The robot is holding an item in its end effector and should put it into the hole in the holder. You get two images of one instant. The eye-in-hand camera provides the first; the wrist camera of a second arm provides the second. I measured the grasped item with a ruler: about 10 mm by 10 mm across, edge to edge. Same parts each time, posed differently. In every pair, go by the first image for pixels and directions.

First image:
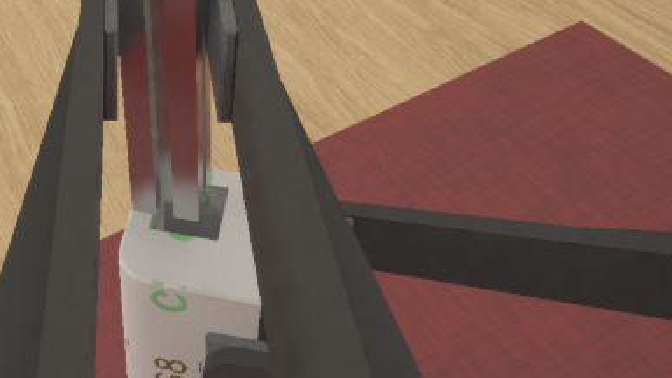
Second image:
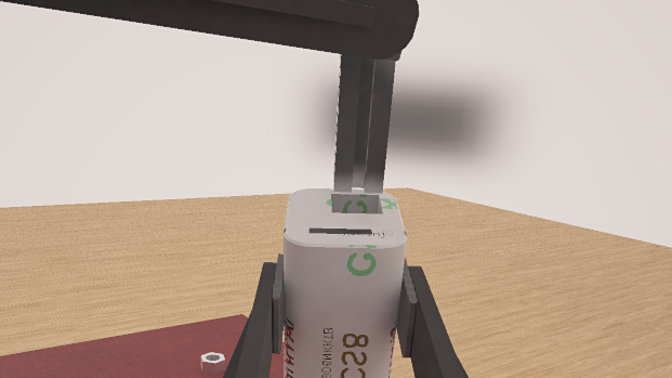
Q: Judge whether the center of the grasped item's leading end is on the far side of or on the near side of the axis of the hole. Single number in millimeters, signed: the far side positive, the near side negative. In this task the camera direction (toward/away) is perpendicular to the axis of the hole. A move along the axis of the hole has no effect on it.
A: +0.6
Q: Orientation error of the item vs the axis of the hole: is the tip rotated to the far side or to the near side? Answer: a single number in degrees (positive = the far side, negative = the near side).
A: -1
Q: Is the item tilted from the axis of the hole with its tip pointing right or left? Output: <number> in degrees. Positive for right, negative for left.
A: +1
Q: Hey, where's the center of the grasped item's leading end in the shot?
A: [172, 190]

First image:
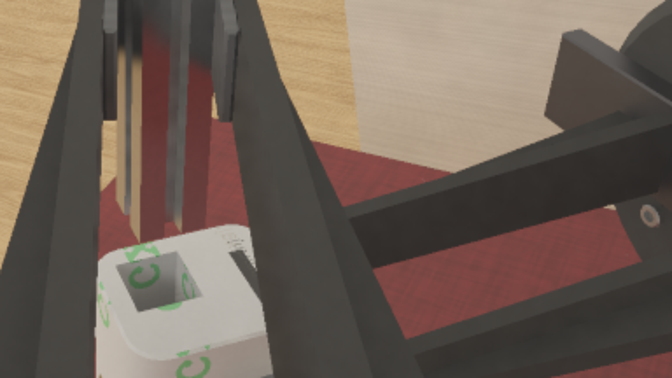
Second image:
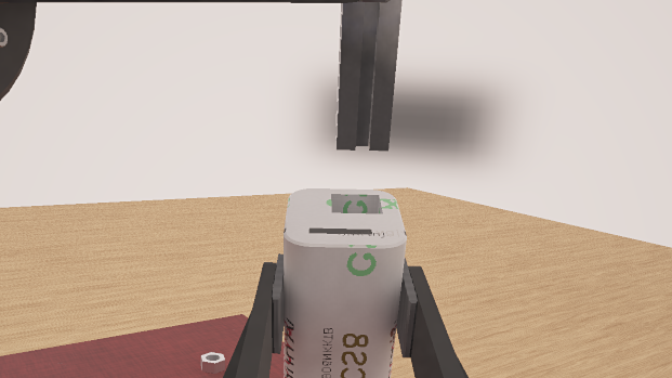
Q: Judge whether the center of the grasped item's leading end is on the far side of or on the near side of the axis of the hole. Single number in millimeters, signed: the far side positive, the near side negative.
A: +0.2
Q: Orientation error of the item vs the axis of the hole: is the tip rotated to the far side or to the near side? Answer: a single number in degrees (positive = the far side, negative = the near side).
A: 0
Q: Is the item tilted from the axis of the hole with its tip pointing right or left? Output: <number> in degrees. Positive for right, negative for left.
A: 0
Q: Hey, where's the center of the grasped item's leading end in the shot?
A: [159, 213]

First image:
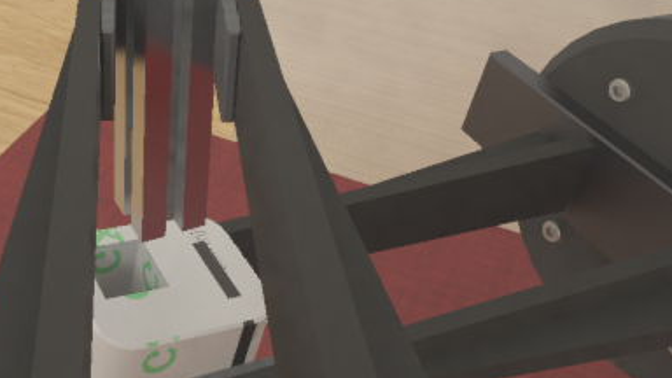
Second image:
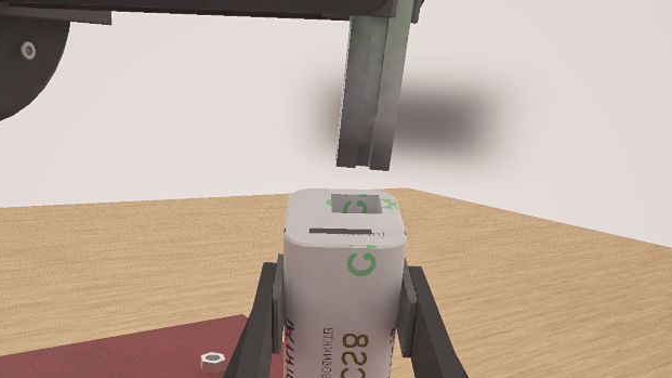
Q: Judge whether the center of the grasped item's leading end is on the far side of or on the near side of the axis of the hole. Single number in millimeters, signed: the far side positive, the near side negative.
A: +2.3
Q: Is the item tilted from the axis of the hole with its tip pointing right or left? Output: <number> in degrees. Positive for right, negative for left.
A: +9
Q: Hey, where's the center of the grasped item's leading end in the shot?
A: [159, 212]

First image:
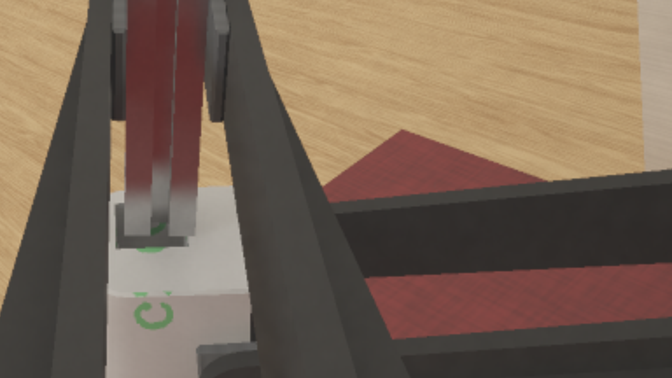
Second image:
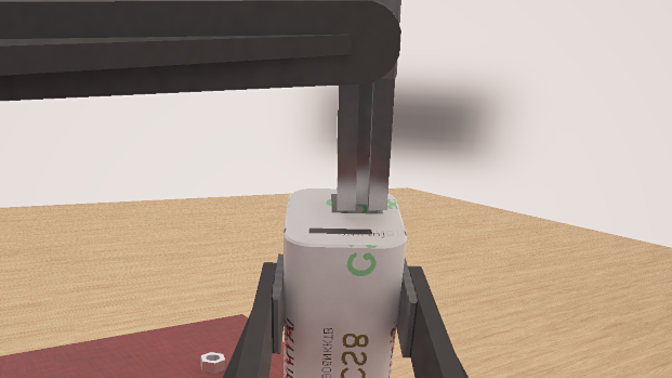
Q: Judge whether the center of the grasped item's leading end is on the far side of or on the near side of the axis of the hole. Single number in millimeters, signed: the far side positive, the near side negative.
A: +0.9
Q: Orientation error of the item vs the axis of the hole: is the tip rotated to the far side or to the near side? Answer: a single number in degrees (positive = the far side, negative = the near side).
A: +2
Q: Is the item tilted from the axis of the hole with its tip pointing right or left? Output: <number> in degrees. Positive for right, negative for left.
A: -3
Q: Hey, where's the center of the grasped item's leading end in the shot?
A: [158, 212]

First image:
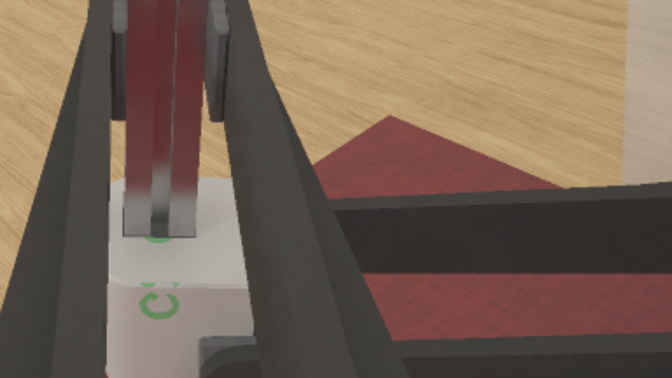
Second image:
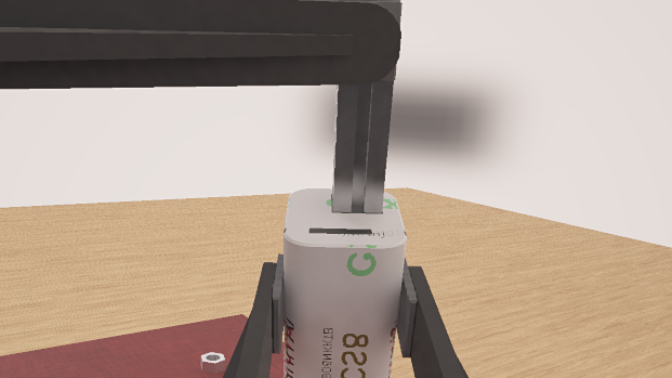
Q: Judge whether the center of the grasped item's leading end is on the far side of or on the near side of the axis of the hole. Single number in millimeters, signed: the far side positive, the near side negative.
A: 0.0
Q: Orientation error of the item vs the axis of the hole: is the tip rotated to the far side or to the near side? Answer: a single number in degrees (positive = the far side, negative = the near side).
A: 0
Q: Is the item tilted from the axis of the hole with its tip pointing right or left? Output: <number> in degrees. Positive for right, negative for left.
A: 0
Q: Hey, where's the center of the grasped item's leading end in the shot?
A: [158, 212]
